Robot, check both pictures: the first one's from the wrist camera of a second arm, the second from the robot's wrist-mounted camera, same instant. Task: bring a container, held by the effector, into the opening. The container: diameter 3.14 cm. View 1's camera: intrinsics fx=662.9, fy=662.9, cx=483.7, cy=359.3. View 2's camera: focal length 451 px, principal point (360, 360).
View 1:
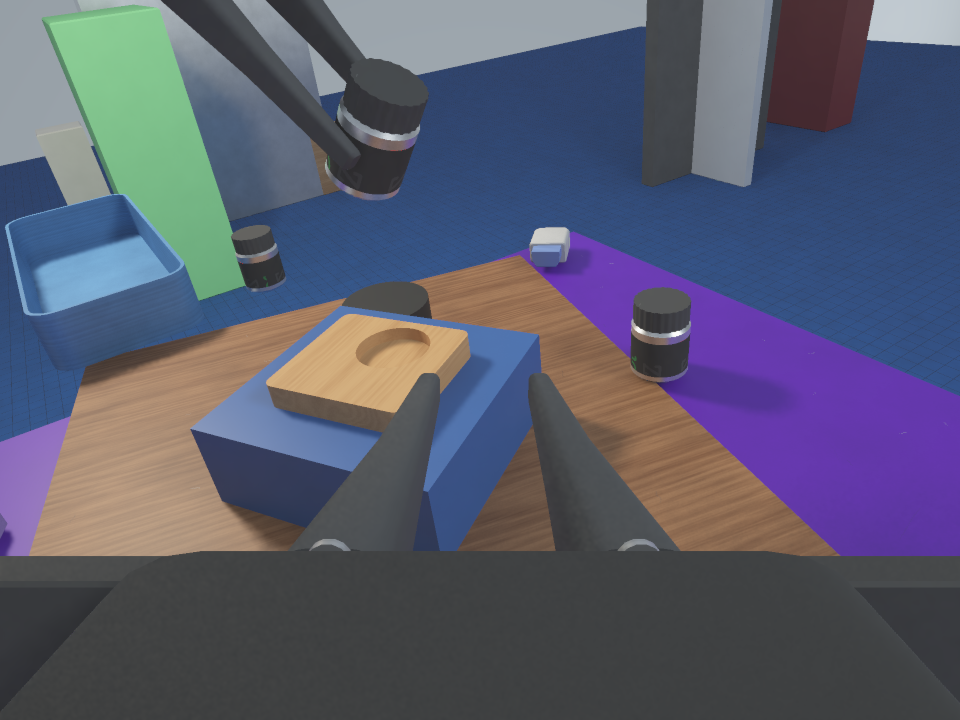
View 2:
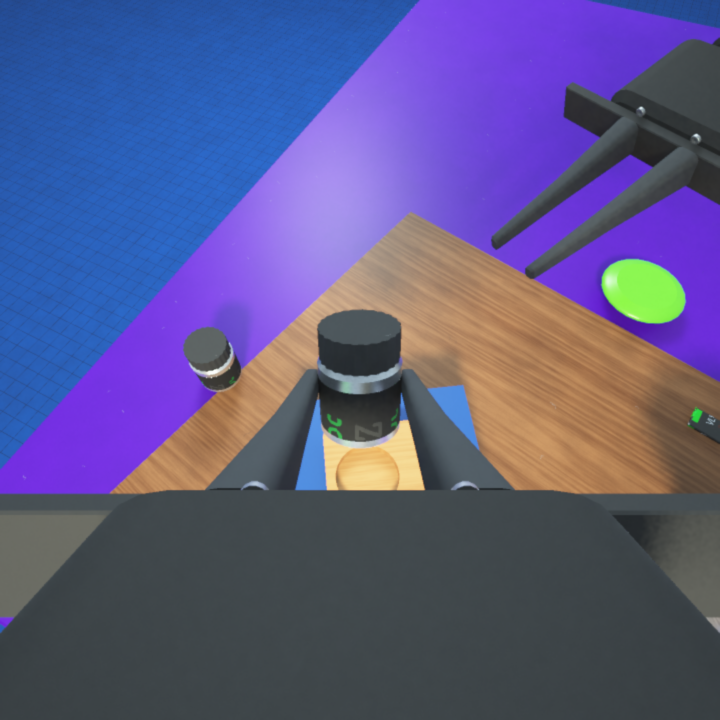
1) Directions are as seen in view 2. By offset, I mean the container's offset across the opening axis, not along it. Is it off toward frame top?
No
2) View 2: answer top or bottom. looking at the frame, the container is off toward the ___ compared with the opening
bottom
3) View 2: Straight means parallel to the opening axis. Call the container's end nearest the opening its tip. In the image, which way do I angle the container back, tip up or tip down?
Tip up
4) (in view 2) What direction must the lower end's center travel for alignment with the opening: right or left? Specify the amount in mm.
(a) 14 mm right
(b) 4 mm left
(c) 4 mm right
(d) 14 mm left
c
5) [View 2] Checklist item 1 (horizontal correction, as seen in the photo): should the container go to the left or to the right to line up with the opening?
Right
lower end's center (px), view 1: (362, 178)
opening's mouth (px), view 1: (393, 347)
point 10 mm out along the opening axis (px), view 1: (389, 329)
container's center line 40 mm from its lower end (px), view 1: (387, 92)
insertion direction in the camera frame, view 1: [0.10, 0.83, 0.54]
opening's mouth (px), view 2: (367, 475)
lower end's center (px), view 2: (360, 426)
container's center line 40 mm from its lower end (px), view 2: (359, 336)
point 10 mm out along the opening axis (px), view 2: (367, 470)
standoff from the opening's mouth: 80 mm
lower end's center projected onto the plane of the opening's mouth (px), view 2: (360, 478)
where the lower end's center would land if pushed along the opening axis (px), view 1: (395, 342)
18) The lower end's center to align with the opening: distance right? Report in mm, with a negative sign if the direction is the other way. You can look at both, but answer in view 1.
-2
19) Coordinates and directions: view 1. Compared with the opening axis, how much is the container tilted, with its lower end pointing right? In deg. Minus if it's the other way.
-22
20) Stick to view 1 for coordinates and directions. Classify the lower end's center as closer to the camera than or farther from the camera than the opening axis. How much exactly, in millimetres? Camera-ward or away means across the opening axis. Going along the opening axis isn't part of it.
farther, 4 mm
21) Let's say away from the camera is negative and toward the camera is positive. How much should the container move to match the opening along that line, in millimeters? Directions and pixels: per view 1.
+4 mm
